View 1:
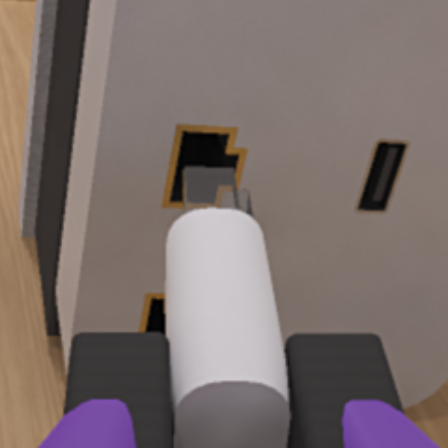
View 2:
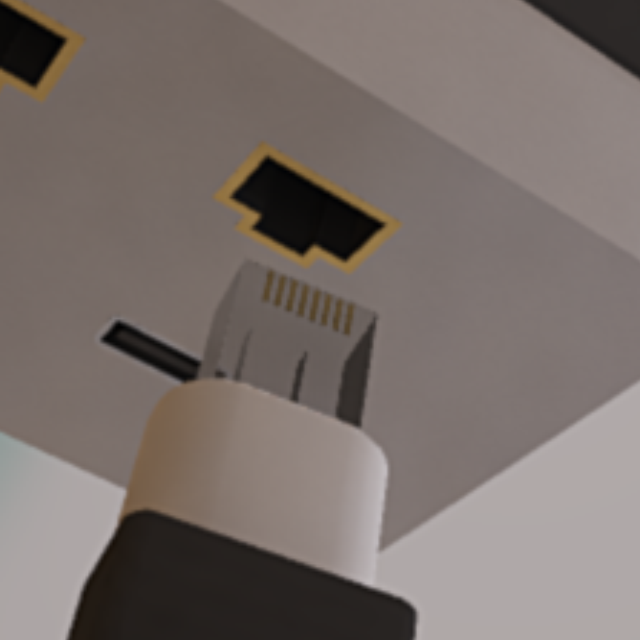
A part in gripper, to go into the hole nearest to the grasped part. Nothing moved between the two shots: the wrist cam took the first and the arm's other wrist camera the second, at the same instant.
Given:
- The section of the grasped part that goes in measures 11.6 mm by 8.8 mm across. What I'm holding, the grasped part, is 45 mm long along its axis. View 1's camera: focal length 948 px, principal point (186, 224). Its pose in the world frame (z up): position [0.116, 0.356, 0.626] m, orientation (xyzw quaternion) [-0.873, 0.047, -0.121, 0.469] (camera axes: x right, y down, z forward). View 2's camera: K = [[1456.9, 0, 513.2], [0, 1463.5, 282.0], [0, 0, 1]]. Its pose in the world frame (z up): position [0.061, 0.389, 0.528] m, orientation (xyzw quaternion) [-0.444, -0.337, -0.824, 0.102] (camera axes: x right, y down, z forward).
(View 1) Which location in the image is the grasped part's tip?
(207, 203)
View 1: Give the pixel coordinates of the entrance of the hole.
(198, 168)
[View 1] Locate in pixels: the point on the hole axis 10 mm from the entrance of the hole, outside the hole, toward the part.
(213, 204)
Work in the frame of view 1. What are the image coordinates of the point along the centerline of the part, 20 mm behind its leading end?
(215, 291)
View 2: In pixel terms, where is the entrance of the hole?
(307, 210)
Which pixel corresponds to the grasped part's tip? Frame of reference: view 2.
(296, 309)
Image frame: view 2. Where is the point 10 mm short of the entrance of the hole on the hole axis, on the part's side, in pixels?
(280, 297)
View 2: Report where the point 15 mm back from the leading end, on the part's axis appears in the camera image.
(267, 447)
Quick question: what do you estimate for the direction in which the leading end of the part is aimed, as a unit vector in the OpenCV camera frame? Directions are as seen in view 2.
[0.03, -0.66, 0.75]
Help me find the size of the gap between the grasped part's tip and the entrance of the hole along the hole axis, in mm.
12
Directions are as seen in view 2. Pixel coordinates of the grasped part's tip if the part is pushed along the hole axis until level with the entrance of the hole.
(327, 208)
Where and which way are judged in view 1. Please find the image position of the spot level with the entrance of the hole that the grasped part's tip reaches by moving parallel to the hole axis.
(190, 161)
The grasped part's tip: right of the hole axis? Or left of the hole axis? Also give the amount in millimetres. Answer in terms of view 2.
2 mm right
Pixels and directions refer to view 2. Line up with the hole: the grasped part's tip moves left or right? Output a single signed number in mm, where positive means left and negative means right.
2
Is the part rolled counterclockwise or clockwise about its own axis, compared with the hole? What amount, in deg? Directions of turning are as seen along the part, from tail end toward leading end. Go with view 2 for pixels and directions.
8 deg counterclockwise
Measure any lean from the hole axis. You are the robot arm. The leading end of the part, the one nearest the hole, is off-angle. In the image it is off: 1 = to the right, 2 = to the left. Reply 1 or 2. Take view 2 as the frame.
2
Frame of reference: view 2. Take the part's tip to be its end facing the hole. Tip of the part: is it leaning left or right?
Left.
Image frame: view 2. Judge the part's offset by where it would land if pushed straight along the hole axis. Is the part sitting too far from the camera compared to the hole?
No
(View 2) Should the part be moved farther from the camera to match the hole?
Yes
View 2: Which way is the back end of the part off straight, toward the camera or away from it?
Toward the camera, by 9°.
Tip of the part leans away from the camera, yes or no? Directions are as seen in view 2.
Yes
